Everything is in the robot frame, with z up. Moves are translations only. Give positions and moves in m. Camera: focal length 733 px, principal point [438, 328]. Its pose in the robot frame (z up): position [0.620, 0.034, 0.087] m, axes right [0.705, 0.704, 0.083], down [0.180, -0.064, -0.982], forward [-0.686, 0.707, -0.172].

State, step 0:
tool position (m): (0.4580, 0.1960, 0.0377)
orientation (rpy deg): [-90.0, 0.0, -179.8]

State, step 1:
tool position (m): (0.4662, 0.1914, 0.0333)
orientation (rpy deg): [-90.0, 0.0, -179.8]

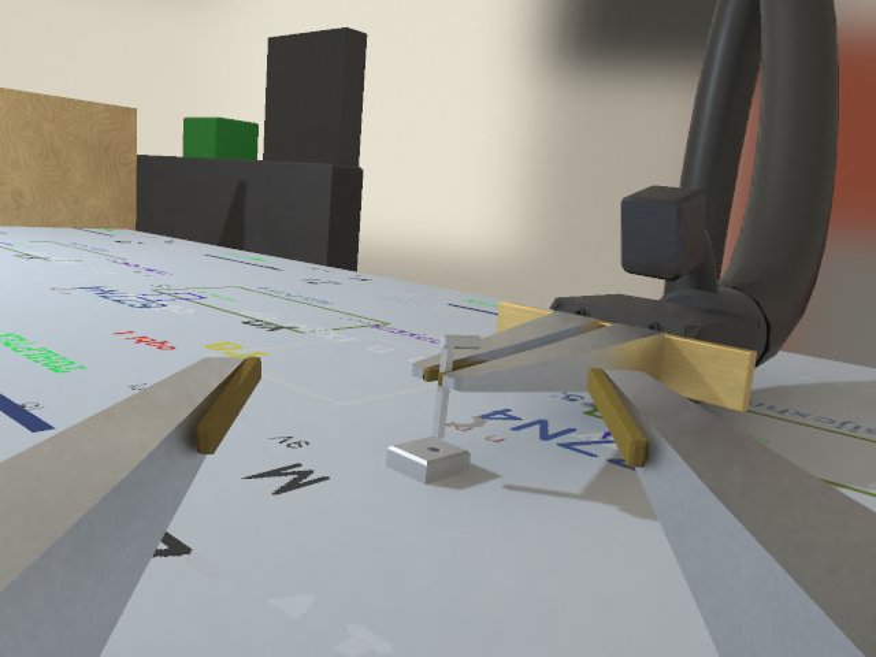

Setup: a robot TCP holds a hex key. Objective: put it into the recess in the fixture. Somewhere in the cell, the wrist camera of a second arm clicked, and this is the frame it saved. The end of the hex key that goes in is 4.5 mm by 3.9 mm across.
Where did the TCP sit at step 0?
(0.4580, 0.1960, 0.0377)
